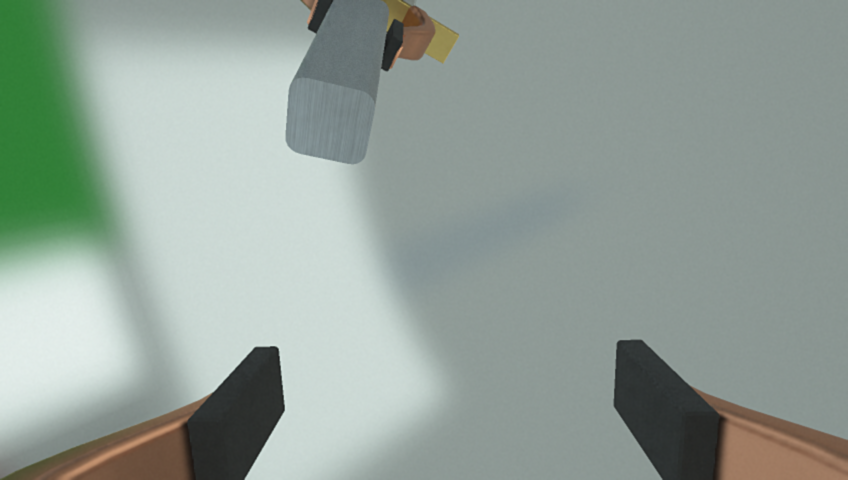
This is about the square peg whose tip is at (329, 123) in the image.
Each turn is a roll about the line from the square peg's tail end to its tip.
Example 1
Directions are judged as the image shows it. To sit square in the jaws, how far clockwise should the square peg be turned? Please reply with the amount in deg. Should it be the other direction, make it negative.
15.1

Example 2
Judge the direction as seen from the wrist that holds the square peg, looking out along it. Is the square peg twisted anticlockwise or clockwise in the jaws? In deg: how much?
Clockwise, 15.1 degrees

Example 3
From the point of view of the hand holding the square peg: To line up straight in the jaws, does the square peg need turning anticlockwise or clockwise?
Anticlockwise

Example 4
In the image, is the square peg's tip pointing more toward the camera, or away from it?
Toward

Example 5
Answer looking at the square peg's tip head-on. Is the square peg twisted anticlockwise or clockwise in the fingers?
Anticlockwise
